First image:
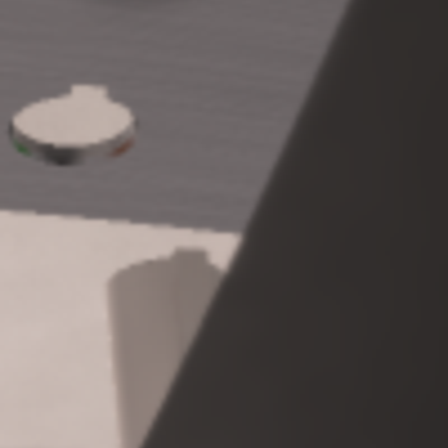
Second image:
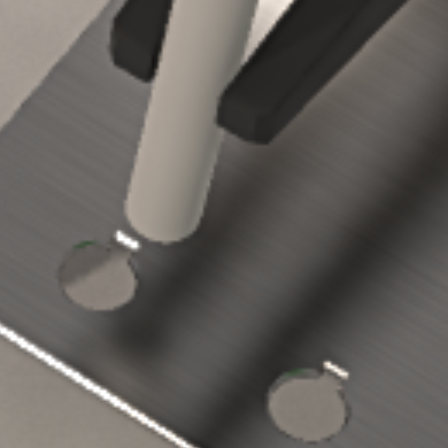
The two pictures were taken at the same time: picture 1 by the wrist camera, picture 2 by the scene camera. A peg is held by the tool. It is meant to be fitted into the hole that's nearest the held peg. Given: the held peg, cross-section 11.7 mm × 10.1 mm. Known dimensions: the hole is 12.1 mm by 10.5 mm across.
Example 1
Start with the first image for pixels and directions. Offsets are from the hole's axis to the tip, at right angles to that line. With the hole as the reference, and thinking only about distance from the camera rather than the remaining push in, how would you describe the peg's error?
Closer to the camera than the target
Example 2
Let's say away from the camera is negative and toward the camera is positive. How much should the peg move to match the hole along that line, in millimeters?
-2.6 mm
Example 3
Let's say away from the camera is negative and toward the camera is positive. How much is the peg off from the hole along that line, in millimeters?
+2.6 mm
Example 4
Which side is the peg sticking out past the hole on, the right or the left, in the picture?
right
